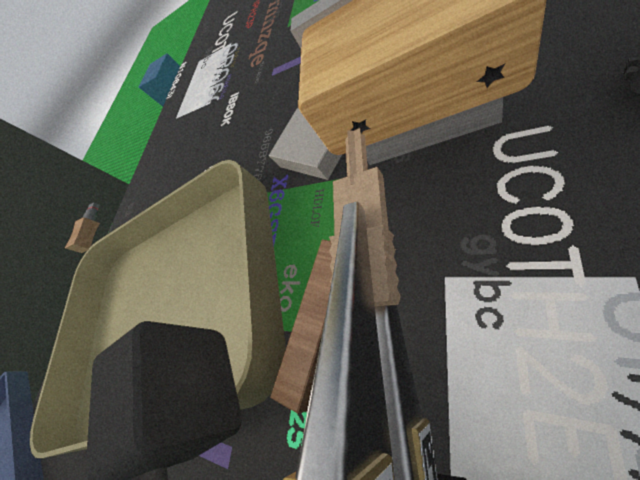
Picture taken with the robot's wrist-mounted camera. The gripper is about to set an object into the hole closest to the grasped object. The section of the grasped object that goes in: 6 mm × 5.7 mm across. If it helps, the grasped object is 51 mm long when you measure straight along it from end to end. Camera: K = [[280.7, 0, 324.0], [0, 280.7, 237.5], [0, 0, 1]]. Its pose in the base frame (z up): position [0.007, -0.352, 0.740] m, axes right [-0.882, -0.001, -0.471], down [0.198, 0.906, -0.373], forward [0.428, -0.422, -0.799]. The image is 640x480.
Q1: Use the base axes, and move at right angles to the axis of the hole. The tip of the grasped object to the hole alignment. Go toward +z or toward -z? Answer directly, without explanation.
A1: -z

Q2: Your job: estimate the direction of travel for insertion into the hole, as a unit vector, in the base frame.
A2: [0.00, -1.00, 0.00]

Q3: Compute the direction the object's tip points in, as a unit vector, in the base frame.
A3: [-0.02, -1.00, 0.08]

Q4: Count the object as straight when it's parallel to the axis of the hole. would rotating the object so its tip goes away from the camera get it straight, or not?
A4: yes

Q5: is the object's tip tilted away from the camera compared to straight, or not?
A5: no

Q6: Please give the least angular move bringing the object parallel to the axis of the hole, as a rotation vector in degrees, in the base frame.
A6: [4, 0, 1]

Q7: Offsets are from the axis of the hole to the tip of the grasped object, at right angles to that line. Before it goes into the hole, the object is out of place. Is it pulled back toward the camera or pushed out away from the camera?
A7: Pulled back

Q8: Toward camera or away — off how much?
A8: 4.8 mm toward the camera.

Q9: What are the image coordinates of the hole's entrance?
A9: [359, 127]

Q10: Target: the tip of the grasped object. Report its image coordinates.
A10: [354, 134]

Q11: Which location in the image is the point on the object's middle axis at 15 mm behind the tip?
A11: [357, 176]

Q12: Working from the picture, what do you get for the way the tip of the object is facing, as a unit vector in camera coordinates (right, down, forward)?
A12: [-0.02, -0.94, 0.35]

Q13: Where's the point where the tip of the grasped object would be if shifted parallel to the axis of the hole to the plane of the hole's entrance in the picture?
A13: [353, 116]

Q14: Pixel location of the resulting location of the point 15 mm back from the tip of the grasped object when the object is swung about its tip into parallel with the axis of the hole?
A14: [357, 174]
